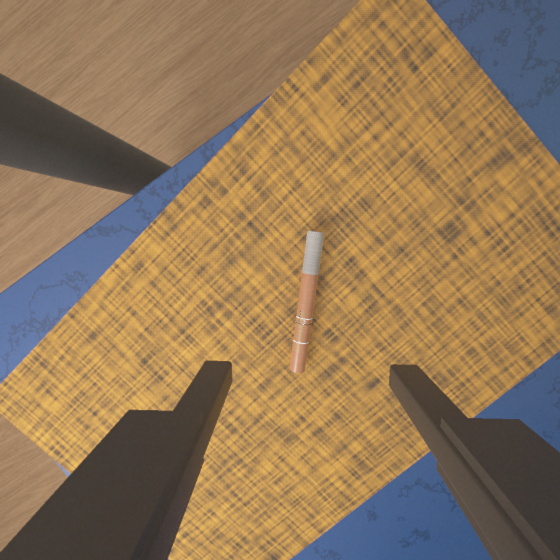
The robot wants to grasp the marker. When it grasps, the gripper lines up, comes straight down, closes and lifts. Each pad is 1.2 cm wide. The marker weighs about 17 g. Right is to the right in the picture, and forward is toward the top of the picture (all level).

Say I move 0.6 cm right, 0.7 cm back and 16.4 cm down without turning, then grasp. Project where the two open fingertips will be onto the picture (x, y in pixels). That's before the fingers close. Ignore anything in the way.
(269, 303) and (340, 304)

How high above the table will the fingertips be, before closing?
0.6 cm

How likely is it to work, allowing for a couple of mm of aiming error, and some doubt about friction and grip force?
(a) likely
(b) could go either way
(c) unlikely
a

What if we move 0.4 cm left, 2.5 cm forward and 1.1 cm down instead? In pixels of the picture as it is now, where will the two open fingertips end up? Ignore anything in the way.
(227, 311) and (375, 313)

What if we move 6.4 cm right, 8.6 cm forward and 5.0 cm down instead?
(356, 192) and (482, 193)
